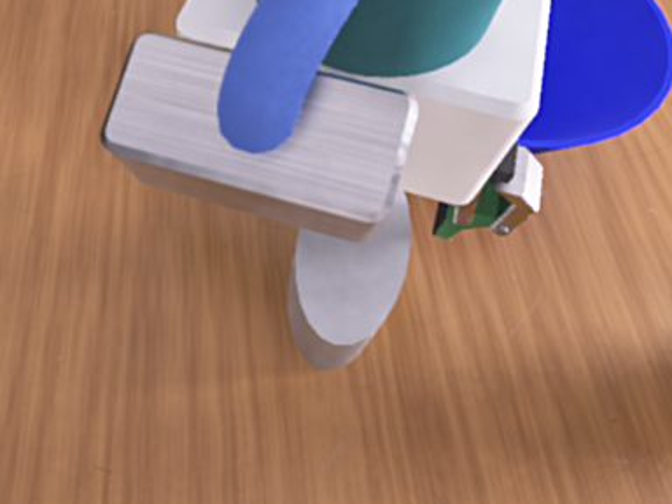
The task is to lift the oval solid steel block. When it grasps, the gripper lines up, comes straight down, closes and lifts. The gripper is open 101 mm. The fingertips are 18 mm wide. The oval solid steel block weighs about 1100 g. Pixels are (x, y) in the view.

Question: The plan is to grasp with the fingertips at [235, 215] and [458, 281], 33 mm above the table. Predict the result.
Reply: It's held firmly, and lifts cleanly.
